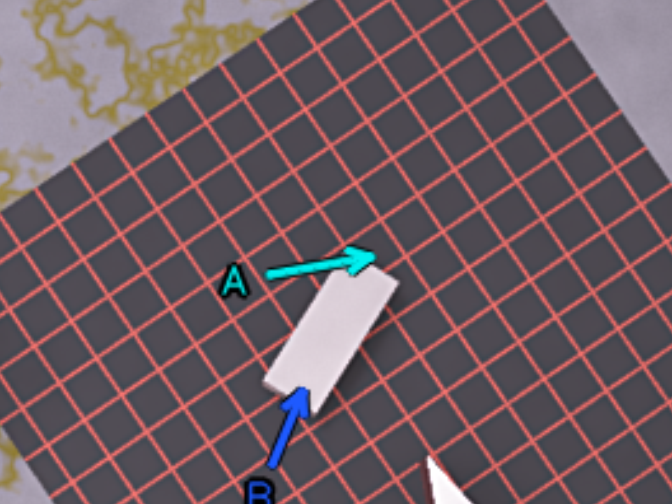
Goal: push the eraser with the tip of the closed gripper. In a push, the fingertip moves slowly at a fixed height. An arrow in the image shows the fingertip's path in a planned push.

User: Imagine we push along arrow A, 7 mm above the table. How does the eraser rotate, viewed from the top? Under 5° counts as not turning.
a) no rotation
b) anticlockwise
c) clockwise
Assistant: c
